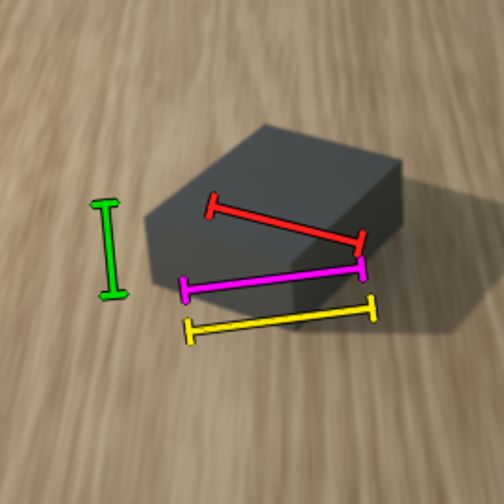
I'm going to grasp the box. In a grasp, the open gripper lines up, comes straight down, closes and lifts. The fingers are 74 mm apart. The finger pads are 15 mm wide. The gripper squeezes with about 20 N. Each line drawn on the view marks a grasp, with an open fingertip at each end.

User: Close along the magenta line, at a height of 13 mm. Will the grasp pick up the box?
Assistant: No
